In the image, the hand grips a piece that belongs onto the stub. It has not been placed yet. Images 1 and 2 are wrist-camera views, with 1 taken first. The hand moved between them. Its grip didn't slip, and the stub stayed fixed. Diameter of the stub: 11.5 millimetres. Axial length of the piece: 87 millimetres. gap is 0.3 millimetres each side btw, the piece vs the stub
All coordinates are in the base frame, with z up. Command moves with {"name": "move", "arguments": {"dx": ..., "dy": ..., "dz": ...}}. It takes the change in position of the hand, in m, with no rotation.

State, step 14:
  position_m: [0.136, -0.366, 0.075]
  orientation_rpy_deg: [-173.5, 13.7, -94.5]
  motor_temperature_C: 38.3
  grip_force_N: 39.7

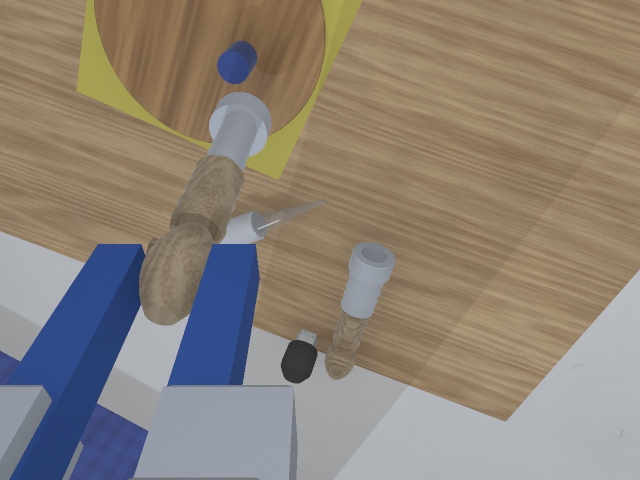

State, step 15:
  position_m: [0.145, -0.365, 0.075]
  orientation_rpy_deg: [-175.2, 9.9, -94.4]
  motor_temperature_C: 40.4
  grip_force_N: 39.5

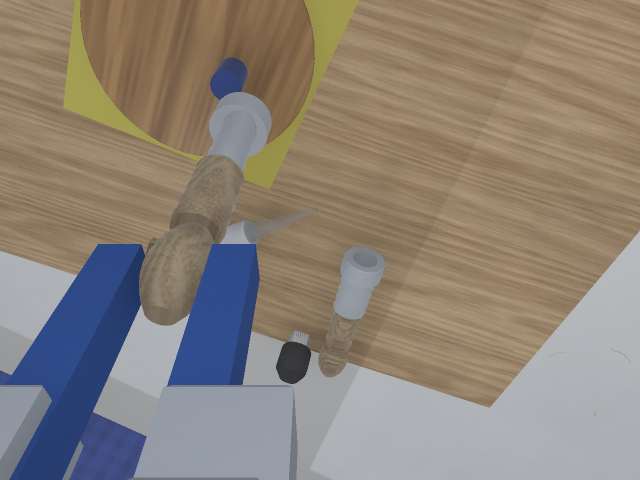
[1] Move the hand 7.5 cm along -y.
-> {"name": "move", "arguments": {"dx": 0.000, "dy": -0.075, "dz": 0.000}}
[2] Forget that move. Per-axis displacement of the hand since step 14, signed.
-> [0.009, 0.001, 0.000]
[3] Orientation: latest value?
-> [-175.2, 9.9, -94.4]
